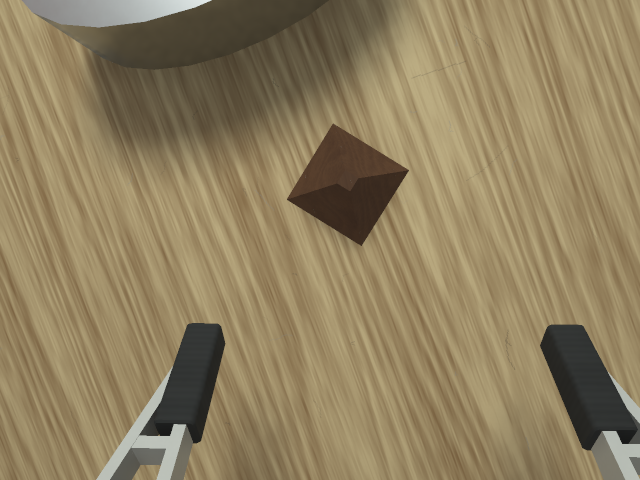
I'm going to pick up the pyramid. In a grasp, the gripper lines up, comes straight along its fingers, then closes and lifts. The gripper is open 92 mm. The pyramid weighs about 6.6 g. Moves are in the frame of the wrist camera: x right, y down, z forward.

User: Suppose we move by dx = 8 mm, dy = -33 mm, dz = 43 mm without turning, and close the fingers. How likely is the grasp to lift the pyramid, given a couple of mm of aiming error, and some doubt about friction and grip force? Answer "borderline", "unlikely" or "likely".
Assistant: unlikely

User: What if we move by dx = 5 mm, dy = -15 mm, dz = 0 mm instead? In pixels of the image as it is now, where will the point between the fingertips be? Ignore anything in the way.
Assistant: (395, 283)

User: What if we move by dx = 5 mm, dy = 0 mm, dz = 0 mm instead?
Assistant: (398, 334)

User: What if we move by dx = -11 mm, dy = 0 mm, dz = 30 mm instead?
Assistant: (339, 317)

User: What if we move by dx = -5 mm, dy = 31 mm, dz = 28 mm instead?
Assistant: (356, 408)

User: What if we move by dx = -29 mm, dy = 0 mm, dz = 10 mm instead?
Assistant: (283, 328)
